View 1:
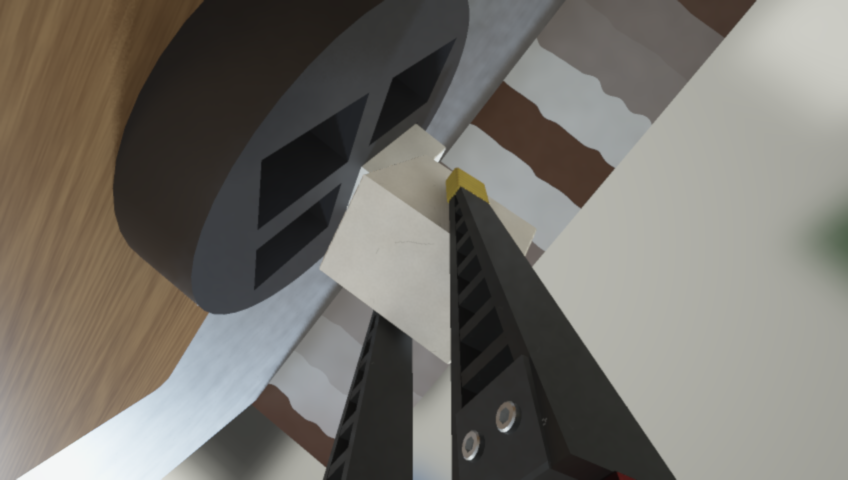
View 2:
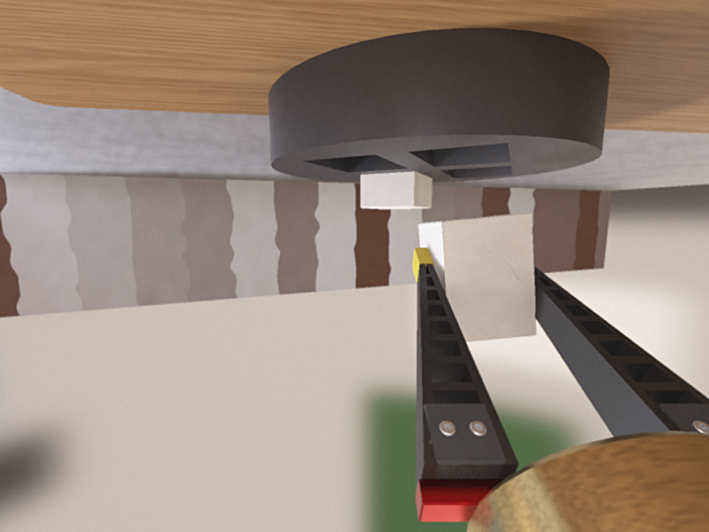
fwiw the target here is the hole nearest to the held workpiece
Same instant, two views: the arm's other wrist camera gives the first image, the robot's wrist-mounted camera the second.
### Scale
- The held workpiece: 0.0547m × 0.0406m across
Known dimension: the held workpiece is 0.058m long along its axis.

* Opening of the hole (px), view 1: [313, 161]
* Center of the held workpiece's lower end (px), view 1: [376, 205]
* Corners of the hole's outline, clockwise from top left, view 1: [261, 160], [369, 92], [348, 161], [257, 230]
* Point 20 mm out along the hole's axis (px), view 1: [351, 192]
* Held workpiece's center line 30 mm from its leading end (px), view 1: [438, 249]
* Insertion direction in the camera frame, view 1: [-0.78, -0.63, 0.05]
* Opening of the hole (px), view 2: [463, 157]
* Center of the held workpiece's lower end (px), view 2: [466, 218]
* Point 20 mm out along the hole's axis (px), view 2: [462, 196]
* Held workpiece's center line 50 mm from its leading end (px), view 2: [472, 310]
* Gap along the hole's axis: 31.5 mm
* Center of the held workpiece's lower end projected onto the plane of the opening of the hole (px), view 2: [469, 157]
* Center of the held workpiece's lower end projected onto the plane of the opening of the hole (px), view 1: [315, 156]
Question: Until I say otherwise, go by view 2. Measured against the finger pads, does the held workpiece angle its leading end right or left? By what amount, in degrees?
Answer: Left, 6°
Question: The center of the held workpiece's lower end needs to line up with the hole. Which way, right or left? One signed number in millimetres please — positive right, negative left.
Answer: -2.5
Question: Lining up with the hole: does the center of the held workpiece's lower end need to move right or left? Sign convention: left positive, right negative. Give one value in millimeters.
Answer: 2.5
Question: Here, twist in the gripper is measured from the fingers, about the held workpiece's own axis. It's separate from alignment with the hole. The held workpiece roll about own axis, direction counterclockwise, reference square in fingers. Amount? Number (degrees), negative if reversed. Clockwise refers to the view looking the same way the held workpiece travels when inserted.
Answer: 0
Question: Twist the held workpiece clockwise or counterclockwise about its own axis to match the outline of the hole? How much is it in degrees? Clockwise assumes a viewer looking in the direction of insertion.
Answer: Counterclockwise, 25°
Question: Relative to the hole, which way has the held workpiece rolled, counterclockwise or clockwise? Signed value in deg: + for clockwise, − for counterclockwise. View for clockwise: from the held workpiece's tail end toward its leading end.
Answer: 25
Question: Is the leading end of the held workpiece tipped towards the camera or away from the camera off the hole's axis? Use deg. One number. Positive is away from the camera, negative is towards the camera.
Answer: 1
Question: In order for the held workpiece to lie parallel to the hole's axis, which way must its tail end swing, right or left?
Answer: Left
